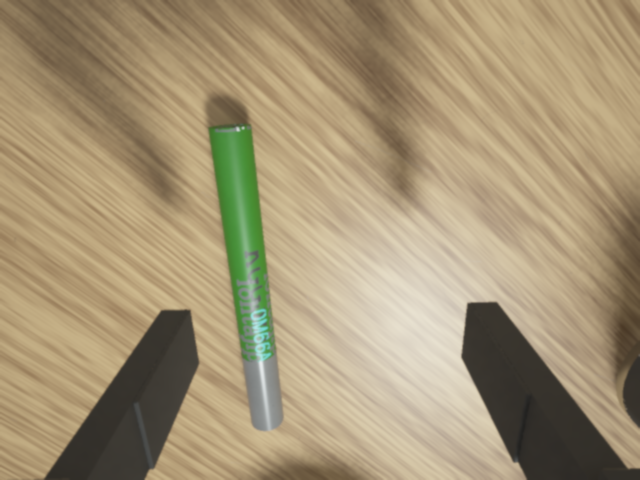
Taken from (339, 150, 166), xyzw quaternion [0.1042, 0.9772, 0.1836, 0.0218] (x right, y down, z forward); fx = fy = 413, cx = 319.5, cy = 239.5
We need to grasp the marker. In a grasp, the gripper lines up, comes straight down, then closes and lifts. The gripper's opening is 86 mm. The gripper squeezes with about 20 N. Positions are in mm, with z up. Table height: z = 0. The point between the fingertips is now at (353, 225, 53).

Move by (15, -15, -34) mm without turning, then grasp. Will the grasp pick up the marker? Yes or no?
No

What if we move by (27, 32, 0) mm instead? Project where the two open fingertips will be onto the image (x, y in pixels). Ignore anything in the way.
(150, 425) and (393, 420)
